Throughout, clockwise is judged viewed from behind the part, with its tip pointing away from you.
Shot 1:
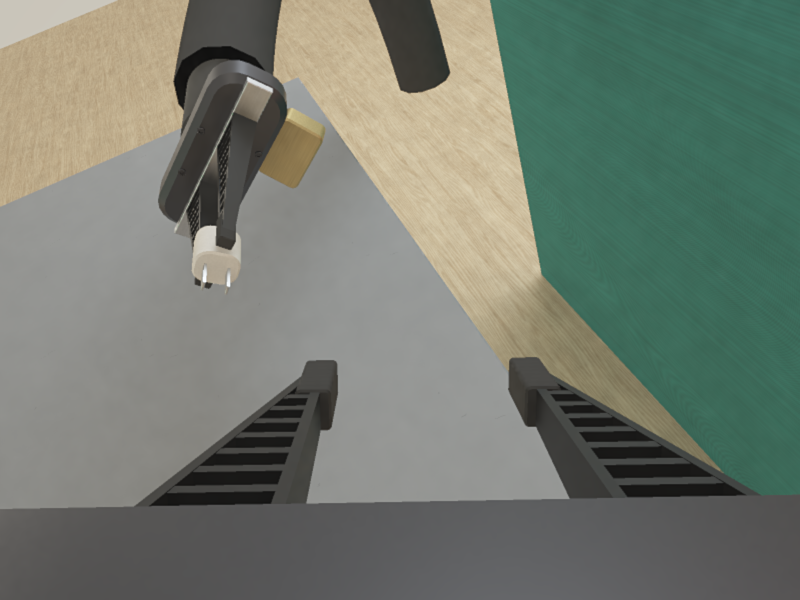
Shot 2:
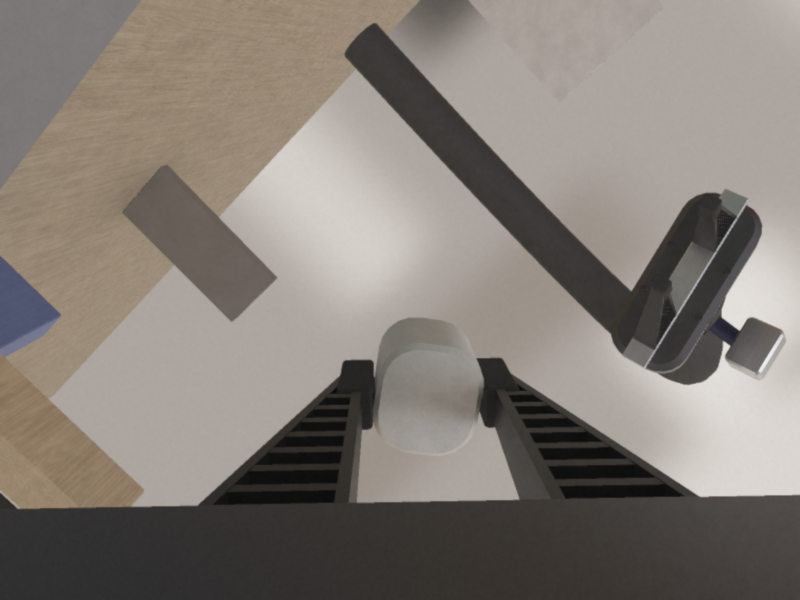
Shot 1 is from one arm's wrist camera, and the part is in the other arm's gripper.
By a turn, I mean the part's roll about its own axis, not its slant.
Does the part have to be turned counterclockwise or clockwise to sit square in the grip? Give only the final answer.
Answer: Counterclockwise

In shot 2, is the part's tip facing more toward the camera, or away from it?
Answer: Away
